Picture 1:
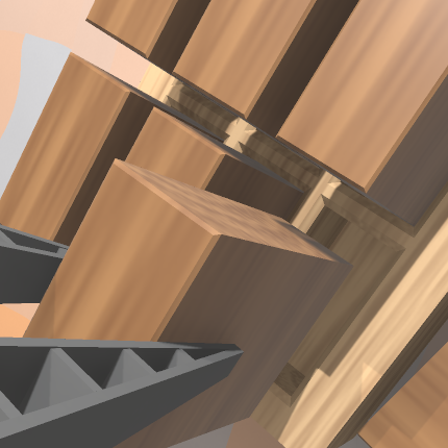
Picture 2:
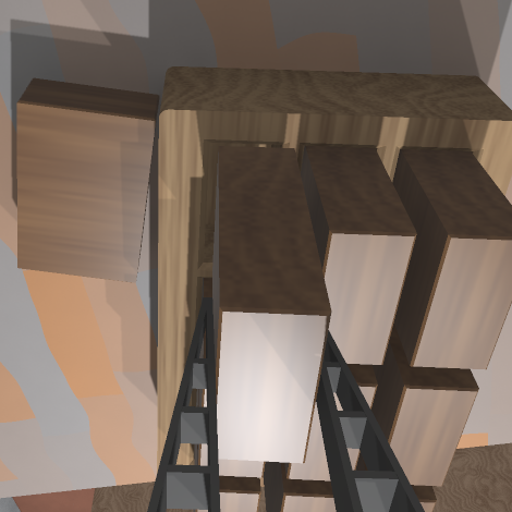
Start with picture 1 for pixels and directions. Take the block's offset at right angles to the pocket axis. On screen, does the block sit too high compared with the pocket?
No
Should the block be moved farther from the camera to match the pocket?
No
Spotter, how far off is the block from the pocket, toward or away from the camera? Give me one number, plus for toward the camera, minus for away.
-5.7 mm
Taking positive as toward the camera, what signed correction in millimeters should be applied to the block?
+5.7 mm
